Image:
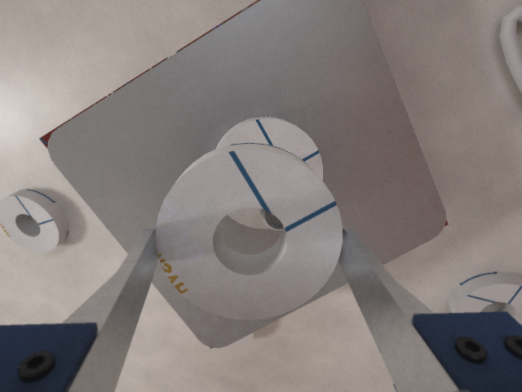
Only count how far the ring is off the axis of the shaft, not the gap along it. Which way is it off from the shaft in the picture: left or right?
Left
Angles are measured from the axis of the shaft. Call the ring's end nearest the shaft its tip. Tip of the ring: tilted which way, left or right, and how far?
2° to the right
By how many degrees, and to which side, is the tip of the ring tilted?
2° to the right
